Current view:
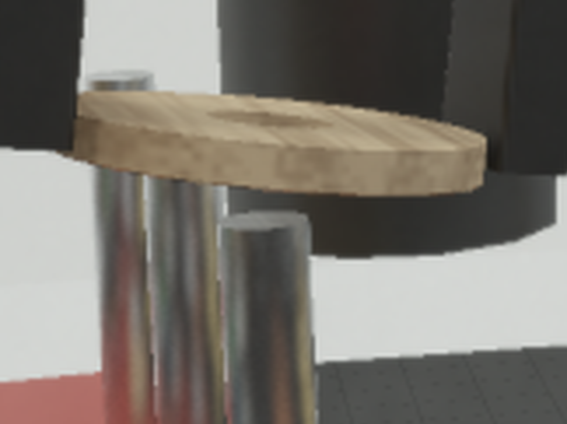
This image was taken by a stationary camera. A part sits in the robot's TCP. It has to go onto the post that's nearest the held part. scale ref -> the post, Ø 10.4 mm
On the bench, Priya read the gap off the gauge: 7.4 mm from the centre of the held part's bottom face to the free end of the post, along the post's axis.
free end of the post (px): (262, 220)
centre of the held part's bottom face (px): (267, 163)
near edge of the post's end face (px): (263, 229)
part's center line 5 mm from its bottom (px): (271, 119)
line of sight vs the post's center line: 79 deg
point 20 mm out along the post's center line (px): (254, 49)
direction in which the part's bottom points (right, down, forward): [-0.11, 0.99, 0.09]
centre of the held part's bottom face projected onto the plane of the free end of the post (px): (270, 226)
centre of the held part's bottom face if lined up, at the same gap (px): (259, 157)
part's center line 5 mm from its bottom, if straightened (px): (265, 120)
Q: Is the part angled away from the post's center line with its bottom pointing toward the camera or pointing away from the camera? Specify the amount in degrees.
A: toward, 3 deg
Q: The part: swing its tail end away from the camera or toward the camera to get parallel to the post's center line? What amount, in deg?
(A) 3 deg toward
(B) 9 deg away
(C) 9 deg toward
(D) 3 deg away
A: A
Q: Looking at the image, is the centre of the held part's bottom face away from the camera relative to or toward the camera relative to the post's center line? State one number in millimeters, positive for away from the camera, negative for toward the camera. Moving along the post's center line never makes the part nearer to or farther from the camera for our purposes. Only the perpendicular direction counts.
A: -4.1
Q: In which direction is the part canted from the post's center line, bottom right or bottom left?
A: left
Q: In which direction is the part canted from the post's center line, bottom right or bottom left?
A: left
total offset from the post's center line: 4.2 mm
